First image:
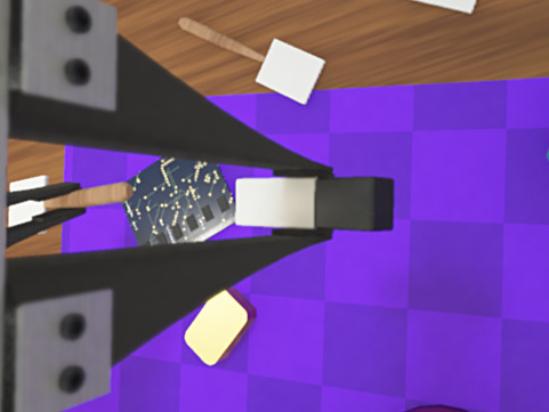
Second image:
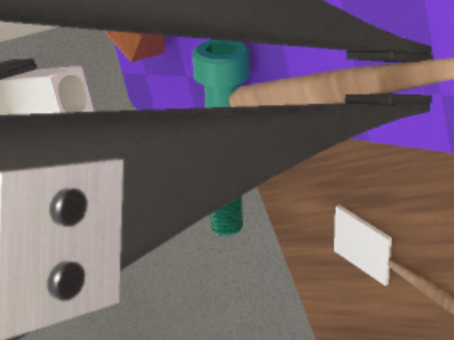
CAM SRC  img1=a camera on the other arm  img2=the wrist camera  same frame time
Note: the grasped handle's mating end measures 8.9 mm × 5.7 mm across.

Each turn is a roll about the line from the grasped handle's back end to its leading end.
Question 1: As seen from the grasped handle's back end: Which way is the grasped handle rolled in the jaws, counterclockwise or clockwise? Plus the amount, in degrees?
20° counterclockwise

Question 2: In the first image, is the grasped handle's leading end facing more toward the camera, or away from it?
toward
